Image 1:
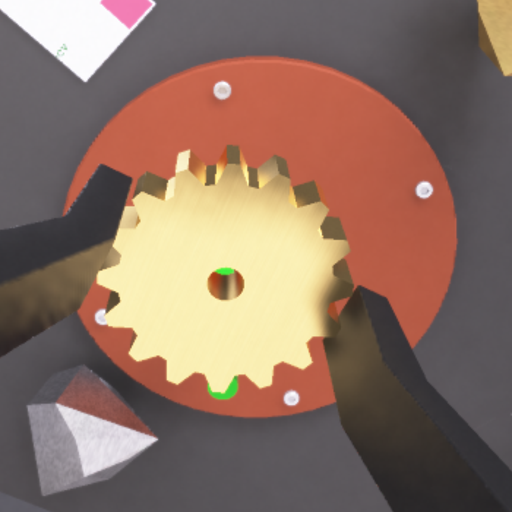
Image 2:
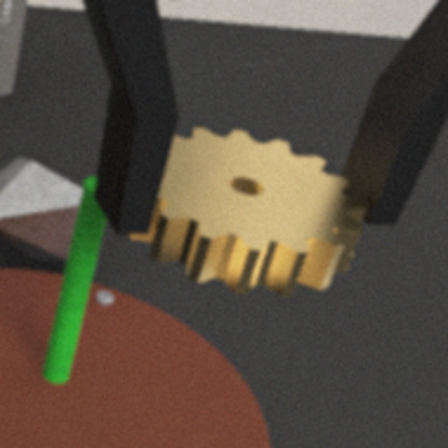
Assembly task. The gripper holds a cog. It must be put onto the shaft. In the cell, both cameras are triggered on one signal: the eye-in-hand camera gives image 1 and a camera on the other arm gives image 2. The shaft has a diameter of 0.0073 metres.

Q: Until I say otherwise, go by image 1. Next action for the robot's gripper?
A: Shift the cog 0.8 mm to the left and 39.3 mm away from the viewer. Then guide it straight on.

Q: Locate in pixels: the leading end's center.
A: (225, 258)

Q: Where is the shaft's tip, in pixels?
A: (222, 386)

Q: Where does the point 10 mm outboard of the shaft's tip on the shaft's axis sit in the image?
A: (222, 414)

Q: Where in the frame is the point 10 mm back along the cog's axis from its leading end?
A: (225, 281)

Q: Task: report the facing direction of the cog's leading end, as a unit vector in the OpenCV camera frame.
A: [-0.01, -0.31, 0.95]

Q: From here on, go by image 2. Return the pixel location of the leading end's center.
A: (233, 229)

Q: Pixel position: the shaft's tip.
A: (99, 184)

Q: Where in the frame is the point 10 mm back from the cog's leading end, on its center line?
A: (245, 189)

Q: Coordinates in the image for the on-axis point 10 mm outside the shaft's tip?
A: (107, 148)

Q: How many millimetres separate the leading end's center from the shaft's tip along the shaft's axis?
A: 9.1 mm

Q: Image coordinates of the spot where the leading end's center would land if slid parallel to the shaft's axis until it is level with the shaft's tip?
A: (222, 263)

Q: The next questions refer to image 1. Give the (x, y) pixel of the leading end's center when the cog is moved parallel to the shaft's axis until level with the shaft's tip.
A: (225, 239)
